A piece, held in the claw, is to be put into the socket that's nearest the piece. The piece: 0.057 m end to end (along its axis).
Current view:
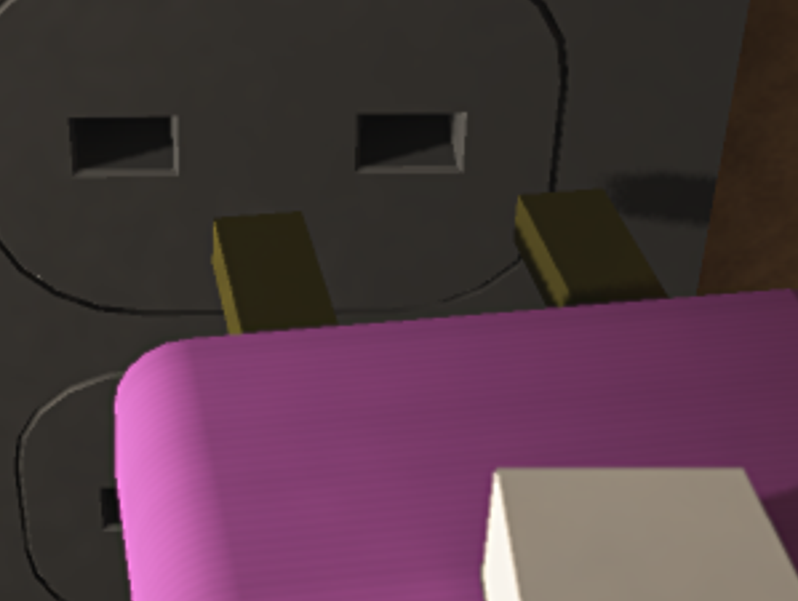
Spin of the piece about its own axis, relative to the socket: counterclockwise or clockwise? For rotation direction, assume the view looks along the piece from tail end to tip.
Clockwise

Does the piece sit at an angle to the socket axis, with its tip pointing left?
Yes

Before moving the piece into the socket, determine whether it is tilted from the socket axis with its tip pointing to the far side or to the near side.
Far side
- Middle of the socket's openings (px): x=266, y=145
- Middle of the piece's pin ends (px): x=407, y=221
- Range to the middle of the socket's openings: 13.2 cm
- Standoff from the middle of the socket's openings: 9.8 mm
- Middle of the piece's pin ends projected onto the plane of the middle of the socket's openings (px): x=395, y=133
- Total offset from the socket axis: 9.9 mm
